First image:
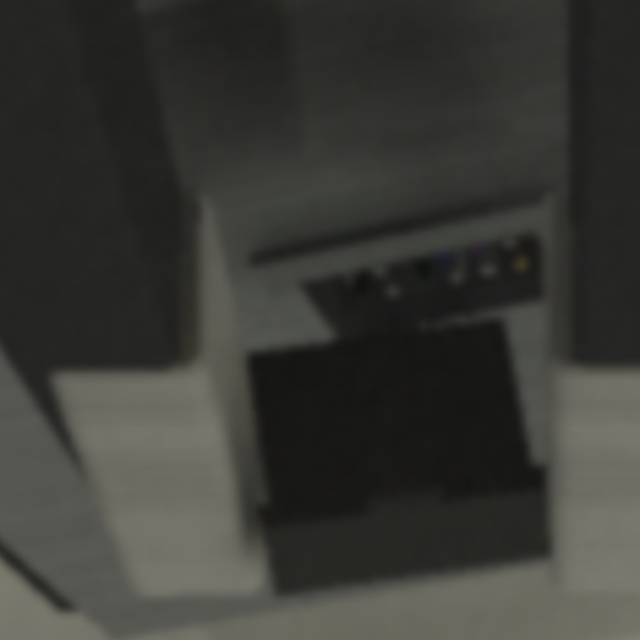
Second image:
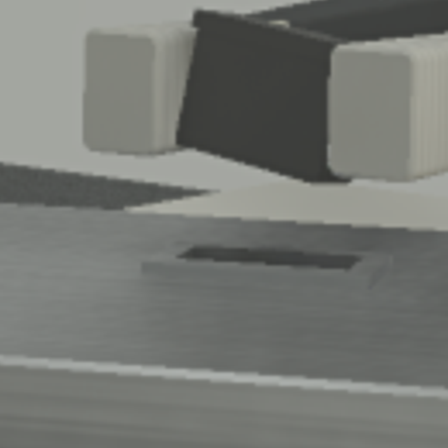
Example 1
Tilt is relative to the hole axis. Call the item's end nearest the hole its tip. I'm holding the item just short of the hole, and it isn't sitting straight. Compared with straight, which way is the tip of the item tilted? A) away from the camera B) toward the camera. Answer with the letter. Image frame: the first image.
A
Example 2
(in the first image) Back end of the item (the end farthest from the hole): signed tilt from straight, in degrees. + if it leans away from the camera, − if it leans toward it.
-6°
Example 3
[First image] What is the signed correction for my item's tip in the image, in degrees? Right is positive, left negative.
8°
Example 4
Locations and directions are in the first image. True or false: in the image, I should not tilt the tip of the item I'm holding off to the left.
True
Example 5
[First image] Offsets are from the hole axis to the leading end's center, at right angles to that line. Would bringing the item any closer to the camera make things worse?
Yes
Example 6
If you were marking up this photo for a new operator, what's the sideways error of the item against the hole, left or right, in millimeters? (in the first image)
Left, 4 mm
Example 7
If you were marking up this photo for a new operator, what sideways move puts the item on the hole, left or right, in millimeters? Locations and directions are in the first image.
Right, 4 mm
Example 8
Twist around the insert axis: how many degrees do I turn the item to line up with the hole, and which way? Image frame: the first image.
18°, counterclockwise
